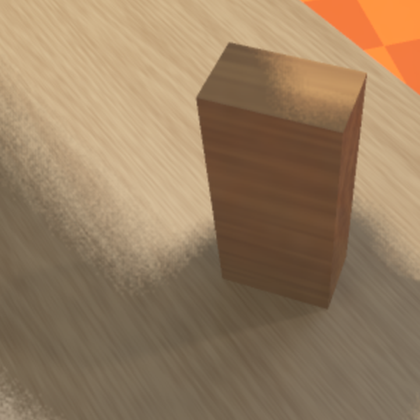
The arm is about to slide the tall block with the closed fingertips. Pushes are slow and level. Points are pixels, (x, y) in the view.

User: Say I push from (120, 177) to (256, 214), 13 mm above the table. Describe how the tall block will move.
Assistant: It slides, and turns clockwise by about 10° (seen from above).

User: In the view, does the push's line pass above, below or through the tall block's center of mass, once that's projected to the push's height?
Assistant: Above it

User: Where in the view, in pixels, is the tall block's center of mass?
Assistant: (284, 190)

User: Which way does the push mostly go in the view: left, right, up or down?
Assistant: right
